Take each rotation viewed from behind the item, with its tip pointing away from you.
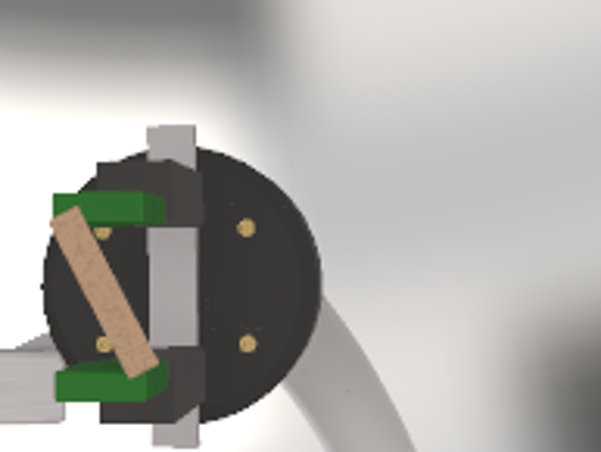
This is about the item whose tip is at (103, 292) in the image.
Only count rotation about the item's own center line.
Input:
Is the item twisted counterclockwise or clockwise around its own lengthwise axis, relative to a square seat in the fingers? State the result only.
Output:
Clockwise
